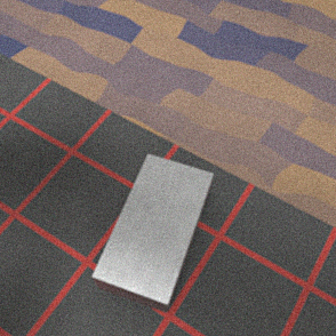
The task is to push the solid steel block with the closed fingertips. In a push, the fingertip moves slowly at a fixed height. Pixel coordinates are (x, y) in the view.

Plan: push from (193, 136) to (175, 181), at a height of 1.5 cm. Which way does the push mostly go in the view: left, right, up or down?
down

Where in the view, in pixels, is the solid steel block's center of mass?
(156, 230)

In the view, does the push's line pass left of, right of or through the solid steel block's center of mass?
Through it

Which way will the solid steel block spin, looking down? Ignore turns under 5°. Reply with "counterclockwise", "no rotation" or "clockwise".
no rotation
